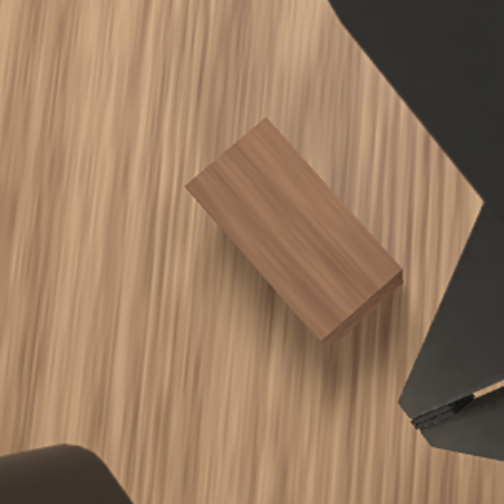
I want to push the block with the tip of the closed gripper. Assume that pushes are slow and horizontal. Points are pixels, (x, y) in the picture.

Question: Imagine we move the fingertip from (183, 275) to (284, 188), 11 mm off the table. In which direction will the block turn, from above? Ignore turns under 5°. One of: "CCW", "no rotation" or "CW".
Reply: CW
